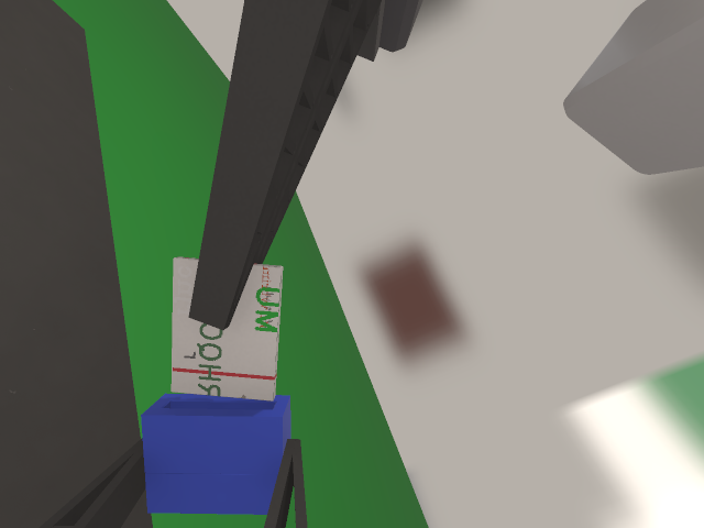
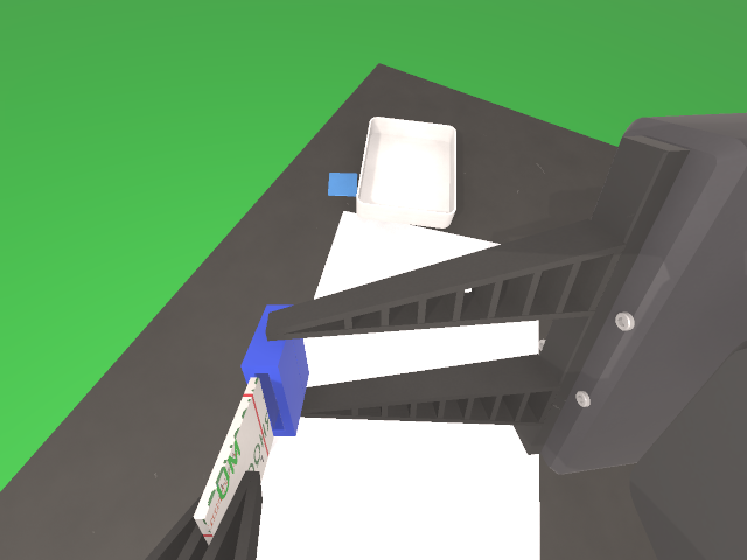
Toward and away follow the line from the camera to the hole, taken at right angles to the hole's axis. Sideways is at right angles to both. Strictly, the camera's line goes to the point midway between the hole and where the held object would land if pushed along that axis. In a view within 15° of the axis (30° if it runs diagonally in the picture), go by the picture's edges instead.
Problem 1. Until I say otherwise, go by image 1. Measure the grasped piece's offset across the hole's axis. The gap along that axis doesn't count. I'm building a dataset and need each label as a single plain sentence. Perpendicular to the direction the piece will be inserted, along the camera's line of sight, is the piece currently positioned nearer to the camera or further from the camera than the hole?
It is positioned further from the camera.
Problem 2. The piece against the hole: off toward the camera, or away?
away
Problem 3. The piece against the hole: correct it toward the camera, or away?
toward the camera
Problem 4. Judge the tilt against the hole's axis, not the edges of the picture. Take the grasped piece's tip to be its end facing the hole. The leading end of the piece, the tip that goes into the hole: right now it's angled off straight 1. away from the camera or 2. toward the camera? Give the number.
1
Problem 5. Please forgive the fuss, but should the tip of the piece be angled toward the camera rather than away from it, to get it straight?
Yes
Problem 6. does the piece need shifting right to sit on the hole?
no
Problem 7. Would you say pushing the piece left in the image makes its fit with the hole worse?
No
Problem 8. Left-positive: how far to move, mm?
0.9 mm
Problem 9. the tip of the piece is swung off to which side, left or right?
left
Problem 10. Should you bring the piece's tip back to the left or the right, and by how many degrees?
The right, 4°
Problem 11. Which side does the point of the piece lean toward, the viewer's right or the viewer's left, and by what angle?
The viewer's left, 4°
